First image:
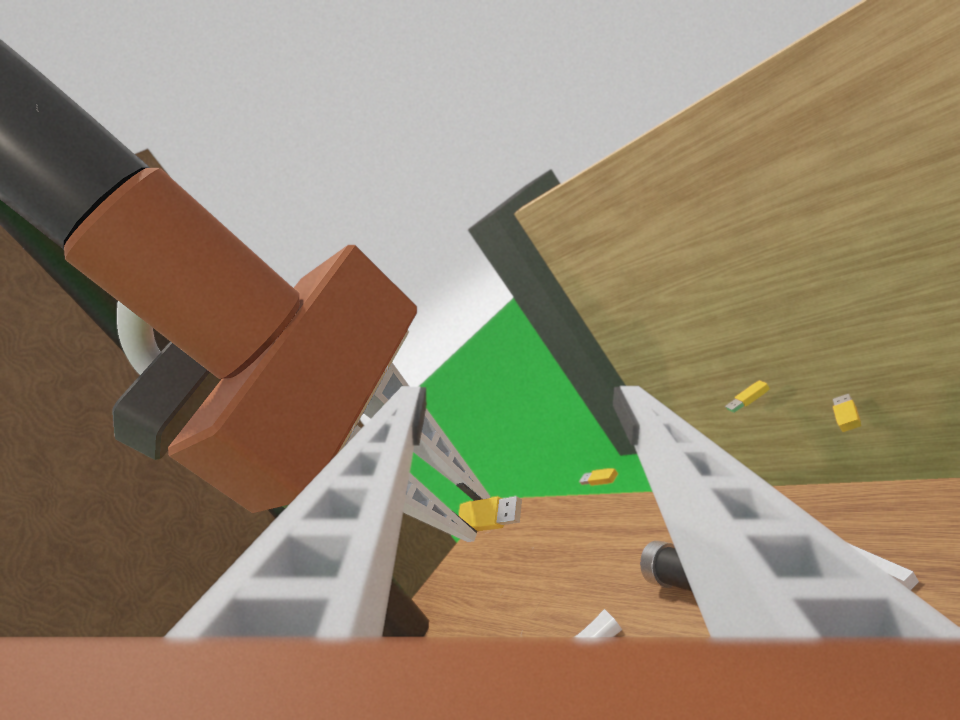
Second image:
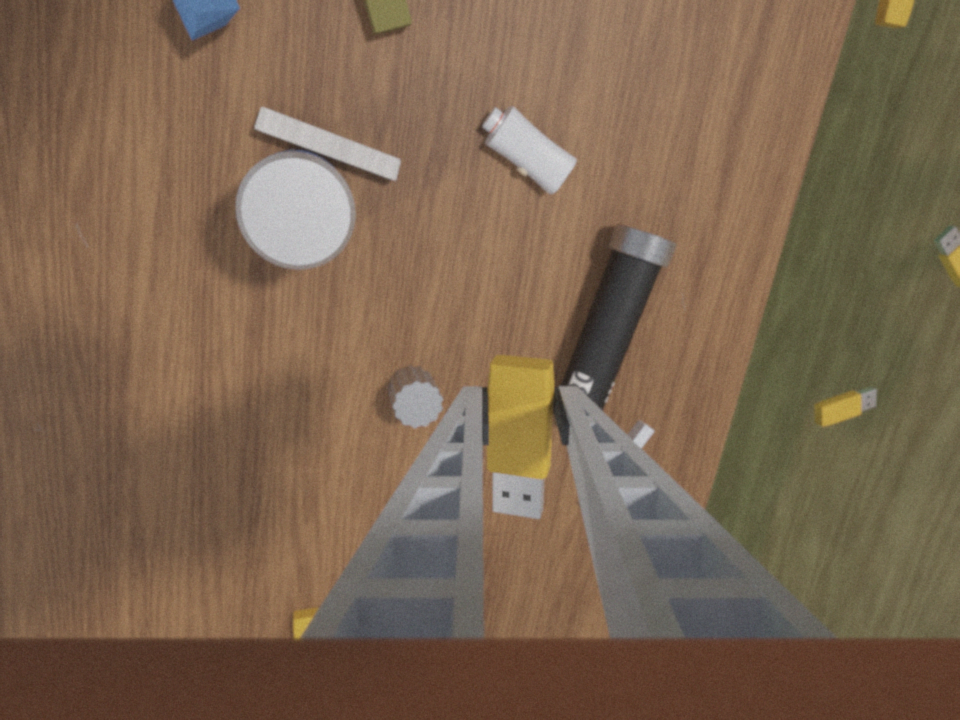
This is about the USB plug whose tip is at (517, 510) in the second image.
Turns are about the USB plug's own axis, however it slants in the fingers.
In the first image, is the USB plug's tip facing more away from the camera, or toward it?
toward

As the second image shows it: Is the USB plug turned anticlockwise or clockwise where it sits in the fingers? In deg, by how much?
15.5° clockwise
